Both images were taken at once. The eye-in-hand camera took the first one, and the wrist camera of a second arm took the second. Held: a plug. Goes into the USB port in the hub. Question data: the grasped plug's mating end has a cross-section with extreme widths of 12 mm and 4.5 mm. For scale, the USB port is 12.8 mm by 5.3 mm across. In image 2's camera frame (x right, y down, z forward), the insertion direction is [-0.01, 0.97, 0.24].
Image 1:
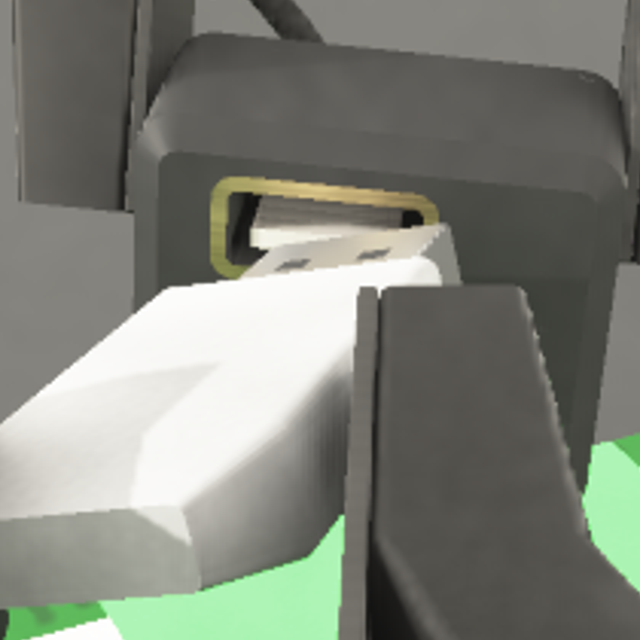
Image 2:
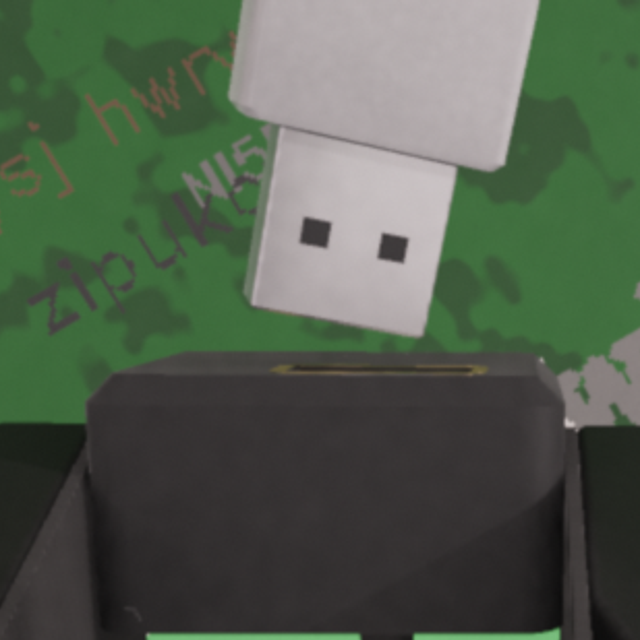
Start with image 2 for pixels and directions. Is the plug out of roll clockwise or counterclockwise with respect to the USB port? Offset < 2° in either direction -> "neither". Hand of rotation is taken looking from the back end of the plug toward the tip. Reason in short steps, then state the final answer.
Across its tip, its midline runs from (246, 301) to (416, 332)
Matched to the USB port, that would run from (247, 297) to (418, 337)
So it's rolled about 18° counterclockwise
Final answer: Counterclockwise

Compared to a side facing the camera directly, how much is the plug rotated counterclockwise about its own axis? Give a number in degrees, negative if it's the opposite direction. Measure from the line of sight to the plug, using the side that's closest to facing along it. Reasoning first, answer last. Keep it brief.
Across its tip, its midline runs from (246, 301) to (416, 332)
Square to the camera, that would run from (246, 298) to (418, 335)
So it's rolled about 12° counterclockwise
Final answer: 12

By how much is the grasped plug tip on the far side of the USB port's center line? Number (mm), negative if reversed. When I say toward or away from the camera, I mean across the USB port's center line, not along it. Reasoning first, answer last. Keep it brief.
Image 2: tip at (333, 317), USB port at (381, 369)
Image 1: tip at (368, 267), USB port at (323, 237)
Let g be the gap along the axis, d the offset away from image 2's camera, and s the offset to the right in image 2
s ≈ -3.2 mm
In image 2 it looks 3.6 mm out along the axis: 1.0 g + 0.08 d = 3.6
In image 1 it looks 1.1 mm out along the axis: 0.42 g + 0.87 d + 0.25 s = 1.1
Solving: g = 3.6 mm, d = 0.5 mm
Final answer: 0.5

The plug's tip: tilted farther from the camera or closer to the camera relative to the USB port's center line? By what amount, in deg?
Farther, 7°

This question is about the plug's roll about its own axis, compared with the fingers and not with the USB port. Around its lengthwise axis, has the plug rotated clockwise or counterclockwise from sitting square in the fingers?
Counterclockwise

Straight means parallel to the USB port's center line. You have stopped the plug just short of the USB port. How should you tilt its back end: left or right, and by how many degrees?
Left, 12°

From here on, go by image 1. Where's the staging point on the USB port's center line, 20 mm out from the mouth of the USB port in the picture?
(288, 381)

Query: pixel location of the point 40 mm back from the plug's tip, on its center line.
(121, 518)

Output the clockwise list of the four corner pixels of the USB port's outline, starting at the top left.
(227, 189), (424, 209), (418, 283), (225, 264)

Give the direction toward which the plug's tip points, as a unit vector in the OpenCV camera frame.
[0.24, -0.41, 0.88]

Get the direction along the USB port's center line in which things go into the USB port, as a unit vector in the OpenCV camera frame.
[0.04, -0.54, 0.84]

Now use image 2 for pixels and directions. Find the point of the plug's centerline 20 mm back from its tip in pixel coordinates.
(388, 14)

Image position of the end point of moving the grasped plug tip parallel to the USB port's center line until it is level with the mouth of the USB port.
(334, 369)

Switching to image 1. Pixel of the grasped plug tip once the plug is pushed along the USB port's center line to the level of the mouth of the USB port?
(372, 244)

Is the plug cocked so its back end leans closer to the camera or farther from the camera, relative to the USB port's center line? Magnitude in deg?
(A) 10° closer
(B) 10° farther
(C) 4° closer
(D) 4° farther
C

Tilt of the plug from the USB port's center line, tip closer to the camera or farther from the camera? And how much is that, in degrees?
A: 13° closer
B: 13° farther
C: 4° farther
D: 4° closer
C
